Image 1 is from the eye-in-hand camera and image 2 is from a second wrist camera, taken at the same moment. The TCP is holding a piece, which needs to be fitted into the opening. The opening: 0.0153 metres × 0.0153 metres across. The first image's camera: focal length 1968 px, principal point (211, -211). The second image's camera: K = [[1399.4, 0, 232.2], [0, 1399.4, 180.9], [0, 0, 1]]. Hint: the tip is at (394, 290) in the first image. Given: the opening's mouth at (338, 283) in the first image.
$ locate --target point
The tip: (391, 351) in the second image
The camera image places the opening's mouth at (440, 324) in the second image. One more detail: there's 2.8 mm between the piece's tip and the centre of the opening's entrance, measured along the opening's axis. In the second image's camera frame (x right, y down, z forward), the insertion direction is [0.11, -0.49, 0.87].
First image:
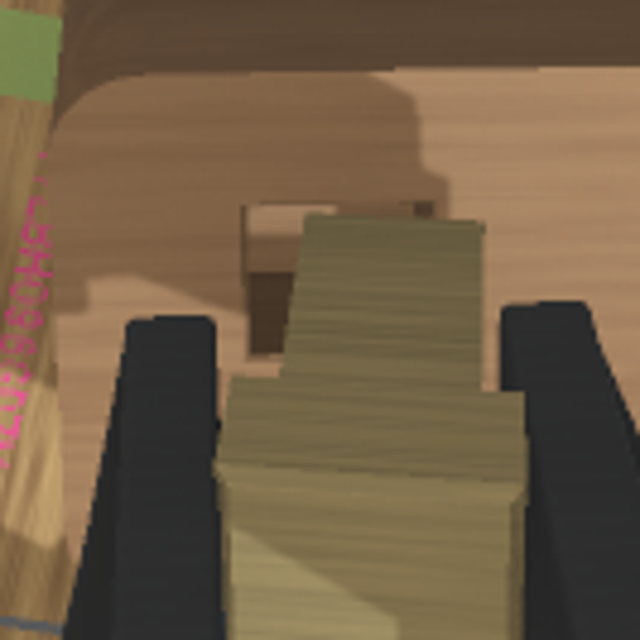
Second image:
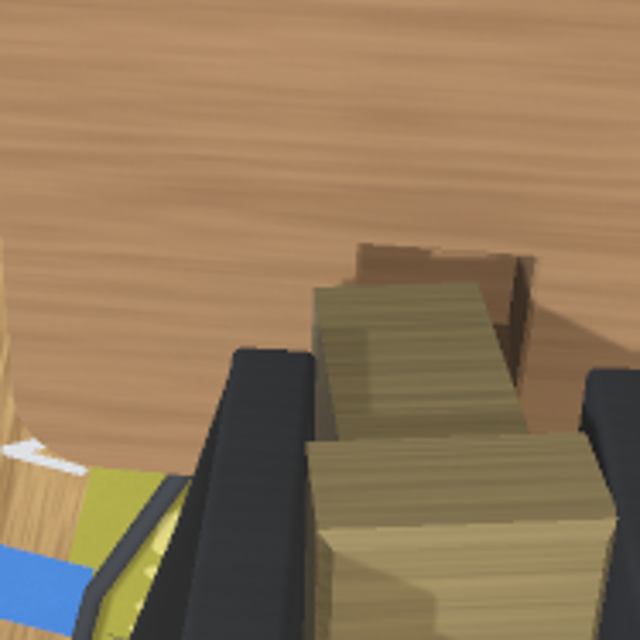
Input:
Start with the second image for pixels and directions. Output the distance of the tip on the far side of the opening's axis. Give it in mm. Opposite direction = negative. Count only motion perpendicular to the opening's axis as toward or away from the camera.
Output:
1.0

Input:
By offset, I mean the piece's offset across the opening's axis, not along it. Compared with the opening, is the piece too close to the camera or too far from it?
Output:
Too far

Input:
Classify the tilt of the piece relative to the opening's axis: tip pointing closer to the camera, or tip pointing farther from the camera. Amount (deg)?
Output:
1° closer

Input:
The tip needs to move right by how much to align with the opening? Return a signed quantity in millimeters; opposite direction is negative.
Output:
4.5

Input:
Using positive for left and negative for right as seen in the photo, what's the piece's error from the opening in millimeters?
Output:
+4.5 mm

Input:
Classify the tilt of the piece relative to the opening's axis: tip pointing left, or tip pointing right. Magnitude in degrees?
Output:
9° left

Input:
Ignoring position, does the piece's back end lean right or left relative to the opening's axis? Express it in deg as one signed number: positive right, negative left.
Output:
9

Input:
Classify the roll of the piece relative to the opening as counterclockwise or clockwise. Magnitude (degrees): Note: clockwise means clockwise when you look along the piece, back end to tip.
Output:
2° counterclockwise
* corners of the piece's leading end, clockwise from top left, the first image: (305, 212), (485, 221), (482, 366), (308, 356)
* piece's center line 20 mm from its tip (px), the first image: (380, 459)
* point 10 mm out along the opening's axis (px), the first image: (348, 361)
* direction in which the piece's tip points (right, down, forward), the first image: [0.14, -0.39, 0.91]
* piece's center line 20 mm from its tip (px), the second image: (428, 505)
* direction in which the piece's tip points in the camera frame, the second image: [-0.04, -0.49, 0.87]
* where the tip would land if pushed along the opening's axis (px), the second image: (391, 333)
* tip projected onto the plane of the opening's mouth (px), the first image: (391, 269)
